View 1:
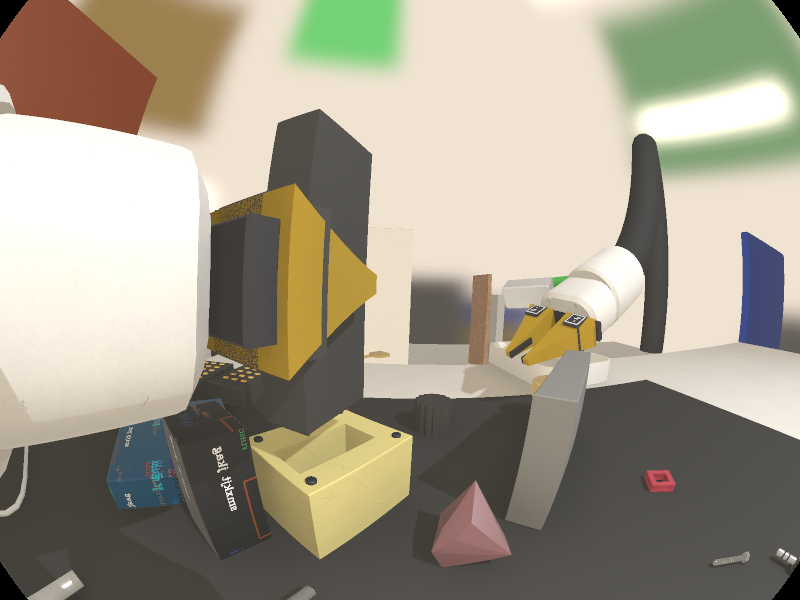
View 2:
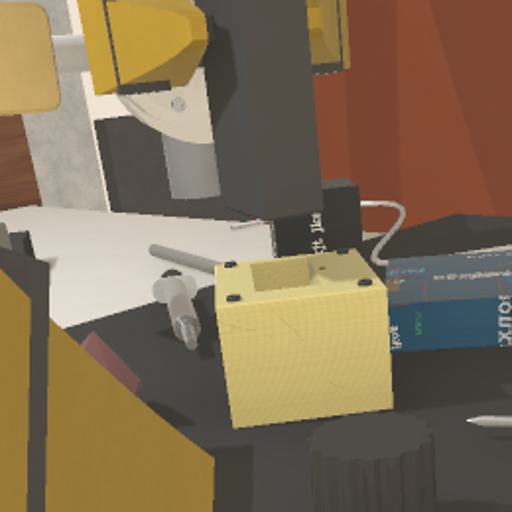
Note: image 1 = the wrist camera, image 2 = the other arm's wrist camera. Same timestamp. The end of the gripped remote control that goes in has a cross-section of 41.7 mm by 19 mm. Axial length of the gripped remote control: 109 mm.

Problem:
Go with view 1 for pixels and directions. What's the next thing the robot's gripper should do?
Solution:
Turn the gripped remote control 16.5 degrees clockwise, as seen from its back end. Move the gripped remote control 2 mm to the right and 4 mm further from the camera. Then slide it straight in.
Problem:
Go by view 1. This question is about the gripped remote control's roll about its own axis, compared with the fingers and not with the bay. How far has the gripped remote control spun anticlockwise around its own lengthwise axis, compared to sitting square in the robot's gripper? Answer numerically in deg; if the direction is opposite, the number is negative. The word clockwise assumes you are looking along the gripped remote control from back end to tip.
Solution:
+8.2
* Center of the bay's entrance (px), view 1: (325, 445)
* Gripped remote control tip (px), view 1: (319, 410)
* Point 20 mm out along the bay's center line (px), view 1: (323, 404)
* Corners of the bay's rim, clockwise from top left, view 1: (271, 451), (345, 423), (375, 437), (299, 473)
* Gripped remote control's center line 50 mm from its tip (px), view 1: (318, 283)
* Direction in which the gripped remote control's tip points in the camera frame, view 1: [-0.04, 1.00, 0.05]
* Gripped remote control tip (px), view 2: (270, 210)
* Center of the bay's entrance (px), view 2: (283, 273)
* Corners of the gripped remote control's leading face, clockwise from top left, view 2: (225, 207), (274, 200), (320, 212), (265, 221)
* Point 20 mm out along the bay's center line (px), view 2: (276, 208)
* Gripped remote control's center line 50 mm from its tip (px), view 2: (250, 27)
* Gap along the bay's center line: 19 mm
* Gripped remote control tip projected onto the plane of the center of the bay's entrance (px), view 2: (277, 271)
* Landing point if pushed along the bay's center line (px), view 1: (321, 449)
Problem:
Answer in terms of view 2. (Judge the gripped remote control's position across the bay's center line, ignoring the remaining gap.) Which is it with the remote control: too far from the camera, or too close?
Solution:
Too far from the camera, 4 mm.
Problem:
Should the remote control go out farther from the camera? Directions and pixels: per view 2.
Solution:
No
